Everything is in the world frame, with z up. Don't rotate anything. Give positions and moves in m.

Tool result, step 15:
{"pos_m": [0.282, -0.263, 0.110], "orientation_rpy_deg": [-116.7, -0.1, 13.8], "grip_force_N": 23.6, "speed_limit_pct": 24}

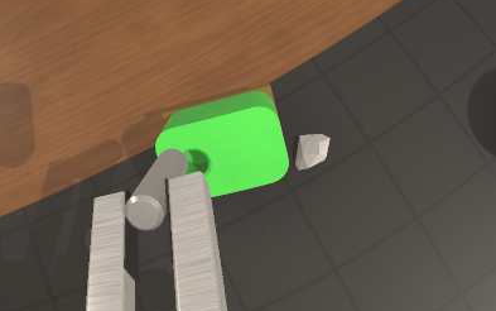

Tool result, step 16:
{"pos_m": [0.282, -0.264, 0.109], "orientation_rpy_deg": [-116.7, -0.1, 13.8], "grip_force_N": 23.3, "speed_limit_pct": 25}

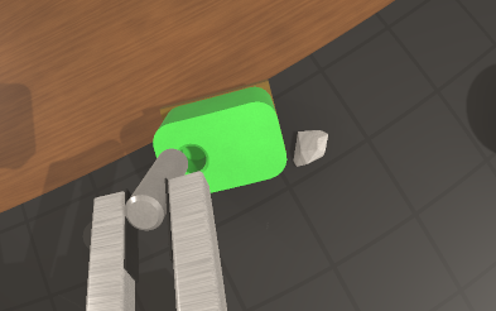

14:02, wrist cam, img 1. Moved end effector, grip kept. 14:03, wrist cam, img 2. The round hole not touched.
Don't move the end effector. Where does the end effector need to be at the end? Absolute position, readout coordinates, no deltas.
[0.282, -0.264, 0.109]
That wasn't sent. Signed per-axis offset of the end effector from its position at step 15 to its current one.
[0.000, -0.001, -0.001]
